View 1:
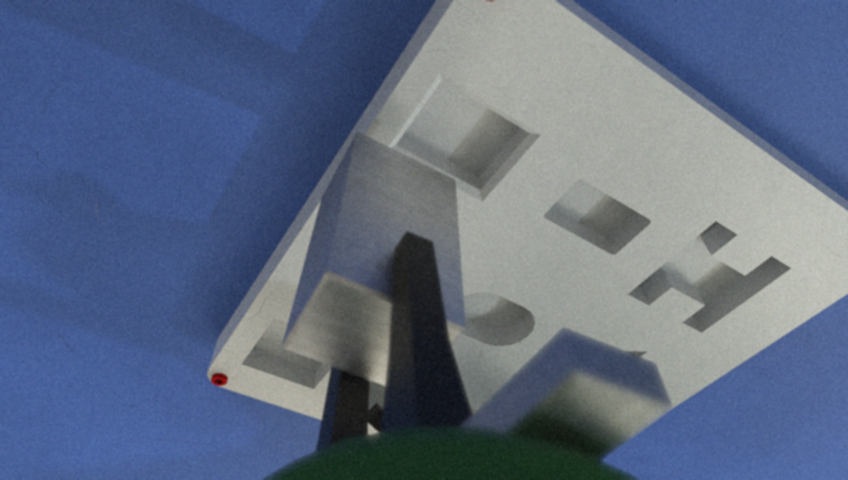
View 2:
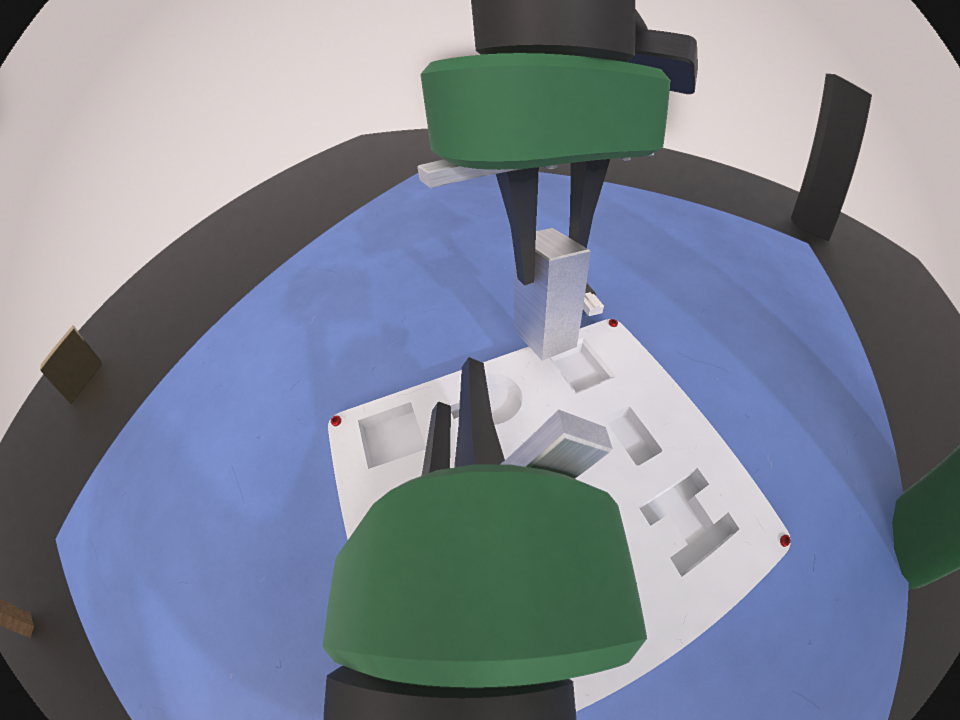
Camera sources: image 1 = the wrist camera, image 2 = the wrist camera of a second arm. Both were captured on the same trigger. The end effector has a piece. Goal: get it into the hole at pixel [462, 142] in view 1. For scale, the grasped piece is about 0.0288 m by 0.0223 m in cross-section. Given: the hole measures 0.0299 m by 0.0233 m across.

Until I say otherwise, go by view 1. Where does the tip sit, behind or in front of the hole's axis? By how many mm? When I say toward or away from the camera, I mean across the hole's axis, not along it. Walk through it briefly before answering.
View 1: tip at [388, 187], hole at [462, 142]
View 2: tip at [544, 339], hole at [580, 363]
Let g be the gap along the axis, d the offset away from view 1's camera, and s the offset to the right in view 1
s ≈ -21.0 mm
In view 1 it looks 8.8 mm out along the axis: 0.52 g + 0.85 d + 0.1 s = 8.8
In view 2 it looks 9.3 mm out along the axis: 0.68 g - 0.72 d - 0.17 s = 9.3
Solving: g = 13.4 mm, d = 4.7 mm
So: Behind, 4.7 mm
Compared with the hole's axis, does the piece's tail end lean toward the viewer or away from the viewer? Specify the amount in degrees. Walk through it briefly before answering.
If it were straight, the piece would be seen about 35° from end-on
It's seen about 31° from end-on
Its tail end leans 35 - 31 = 4° toward the viewer, so its tip points away from the viewer
So: Toward, 4°
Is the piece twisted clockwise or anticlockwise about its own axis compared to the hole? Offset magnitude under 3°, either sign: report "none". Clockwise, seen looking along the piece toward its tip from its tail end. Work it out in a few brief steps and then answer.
Across its tip, its midline runs from [341, 165] to [432, 207]
Matched to the hole, that would run from [343, 162] to [430, 210]
So it's rolled about 4° anticlockwise
So: Anticlockwise
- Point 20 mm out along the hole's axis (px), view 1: [468, 183]
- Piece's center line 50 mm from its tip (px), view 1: [374, 315]
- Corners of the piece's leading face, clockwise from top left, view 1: [358, 133], [451, 179], [414, 234], [325, 194]
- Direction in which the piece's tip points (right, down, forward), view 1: [0.01, -0.59, 0.81]
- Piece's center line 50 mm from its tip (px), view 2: [550, 255]
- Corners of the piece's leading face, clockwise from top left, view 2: [515, 330], [546, 320], [574, 347], [542, 360]
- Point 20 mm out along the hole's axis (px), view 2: [585, 338]
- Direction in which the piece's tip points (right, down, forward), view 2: [0.06, 0.73, 0.69]
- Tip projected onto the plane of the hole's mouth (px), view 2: [543, 355]
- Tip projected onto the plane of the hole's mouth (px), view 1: [389, 160]
